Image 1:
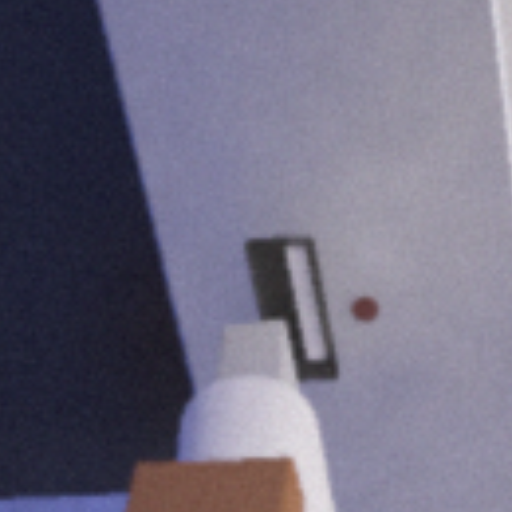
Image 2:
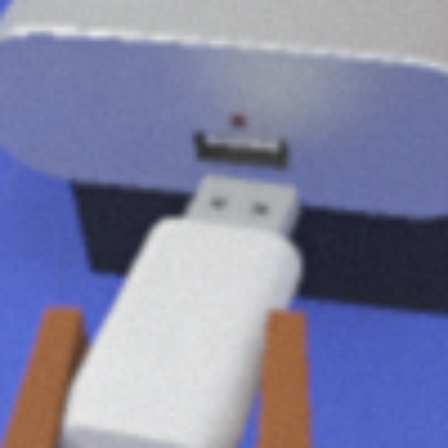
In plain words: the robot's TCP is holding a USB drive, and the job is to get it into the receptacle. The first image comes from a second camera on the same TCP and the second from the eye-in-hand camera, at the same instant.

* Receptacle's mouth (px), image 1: (292, 311)
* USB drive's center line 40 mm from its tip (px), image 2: (152, 419)
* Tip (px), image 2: (251, 194)
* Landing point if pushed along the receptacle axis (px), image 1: (280, 343)
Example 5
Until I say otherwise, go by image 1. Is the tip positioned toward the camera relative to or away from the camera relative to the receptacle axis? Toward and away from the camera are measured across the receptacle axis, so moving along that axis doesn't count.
Away
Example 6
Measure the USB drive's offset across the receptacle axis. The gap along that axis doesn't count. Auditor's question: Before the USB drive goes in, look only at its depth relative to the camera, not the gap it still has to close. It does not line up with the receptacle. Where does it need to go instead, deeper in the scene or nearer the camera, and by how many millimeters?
Nearer the camera, 3.1 mm
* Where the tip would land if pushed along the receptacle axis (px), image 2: (262, 161)
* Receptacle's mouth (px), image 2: (240, 151)
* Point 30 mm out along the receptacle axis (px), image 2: (183, 326)
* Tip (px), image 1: (267, 393)
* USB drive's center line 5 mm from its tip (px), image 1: (265, 431)
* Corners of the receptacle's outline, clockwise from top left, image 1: (242, 238), (313, 235), (341, 380), (273, 383)
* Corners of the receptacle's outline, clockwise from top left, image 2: (192, 131), (287, 141), (288, 170), (195, 160)
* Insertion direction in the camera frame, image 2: [0.15, -0.75, 0.64]
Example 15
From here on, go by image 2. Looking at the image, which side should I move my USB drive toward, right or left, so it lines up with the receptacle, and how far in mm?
Left, 3.0 mm
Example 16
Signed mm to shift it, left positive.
3.0 mm
